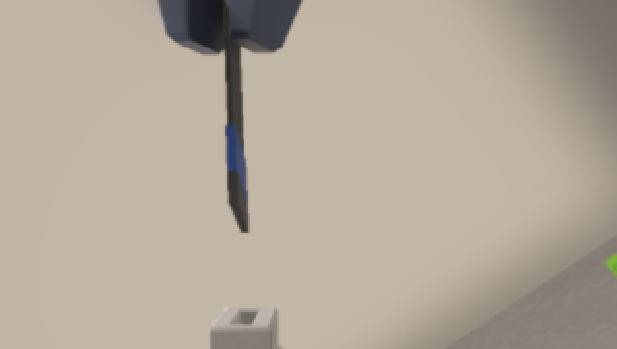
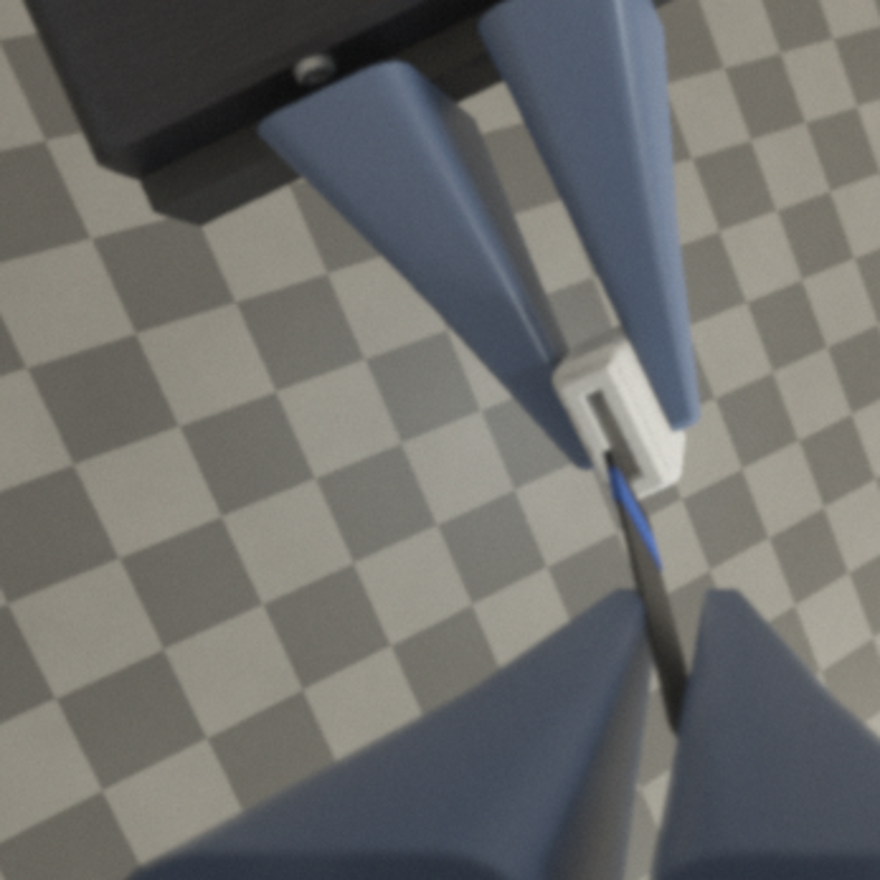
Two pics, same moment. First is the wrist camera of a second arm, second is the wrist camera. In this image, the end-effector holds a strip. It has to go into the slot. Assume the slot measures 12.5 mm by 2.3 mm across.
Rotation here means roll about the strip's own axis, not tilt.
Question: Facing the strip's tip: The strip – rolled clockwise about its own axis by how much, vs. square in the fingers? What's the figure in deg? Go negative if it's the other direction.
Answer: 19
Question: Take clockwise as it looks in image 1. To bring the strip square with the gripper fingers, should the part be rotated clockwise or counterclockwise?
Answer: Counterclockwise
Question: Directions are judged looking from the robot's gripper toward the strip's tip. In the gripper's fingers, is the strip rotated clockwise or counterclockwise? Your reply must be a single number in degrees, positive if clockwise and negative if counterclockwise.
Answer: -19
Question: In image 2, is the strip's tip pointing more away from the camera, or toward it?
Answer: Away
